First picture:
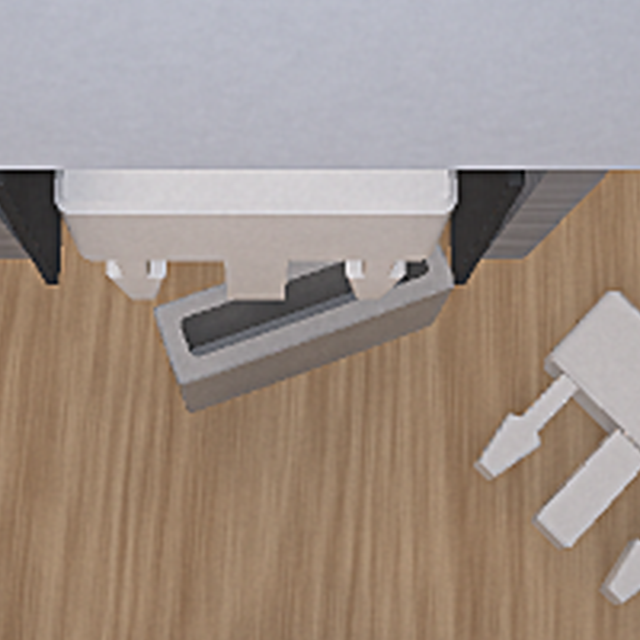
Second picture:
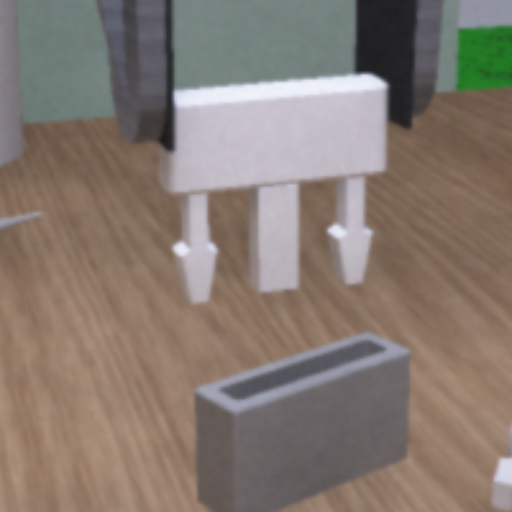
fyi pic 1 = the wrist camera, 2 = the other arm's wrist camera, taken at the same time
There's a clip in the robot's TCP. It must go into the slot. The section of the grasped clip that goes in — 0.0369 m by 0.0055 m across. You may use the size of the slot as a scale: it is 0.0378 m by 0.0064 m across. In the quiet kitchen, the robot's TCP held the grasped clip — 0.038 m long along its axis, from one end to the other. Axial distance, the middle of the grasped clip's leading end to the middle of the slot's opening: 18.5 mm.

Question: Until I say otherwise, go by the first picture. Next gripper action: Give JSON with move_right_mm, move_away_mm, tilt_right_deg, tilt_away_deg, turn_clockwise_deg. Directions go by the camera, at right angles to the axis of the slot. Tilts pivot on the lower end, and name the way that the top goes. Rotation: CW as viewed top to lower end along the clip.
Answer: {"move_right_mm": 7.1, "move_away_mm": 3.6, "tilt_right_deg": 0, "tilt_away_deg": 0, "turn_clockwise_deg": -20}
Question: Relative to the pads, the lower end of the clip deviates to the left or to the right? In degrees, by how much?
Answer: 0°
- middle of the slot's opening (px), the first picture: (306, 296)
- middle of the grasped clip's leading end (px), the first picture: (256, 279)
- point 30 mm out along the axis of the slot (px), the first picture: (316, 228)
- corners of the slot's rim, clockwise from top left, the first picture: (177, 319), (415, 235), (431, 272), (192, 359)
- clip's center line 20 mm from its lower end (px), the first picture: (256, 229)
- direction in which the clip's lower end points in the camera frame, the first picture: [0.00, 0.36, 0.93]
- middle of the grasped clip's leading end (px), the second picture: (273, 287)
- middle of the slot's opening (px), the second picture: (305, 368)
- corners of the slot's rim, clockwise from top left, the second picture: (216, 389), (366, 339), (389, 349), (237, 401)
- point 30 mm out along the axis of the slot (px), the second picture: (306, 218)
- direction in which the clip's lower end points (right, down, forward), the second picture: [0.04, 0.95, 0.30]
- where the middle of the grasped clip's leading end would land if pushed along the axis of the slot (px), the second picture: (273, 380)
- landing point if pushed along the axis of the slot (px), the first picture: (256, 316)
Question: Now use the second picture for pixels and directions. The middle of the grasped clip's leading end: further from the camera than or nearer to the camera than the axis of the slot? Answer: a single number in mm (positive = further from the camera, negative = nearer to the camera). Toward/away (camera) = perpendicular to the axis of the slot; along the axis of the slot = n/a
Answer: -5
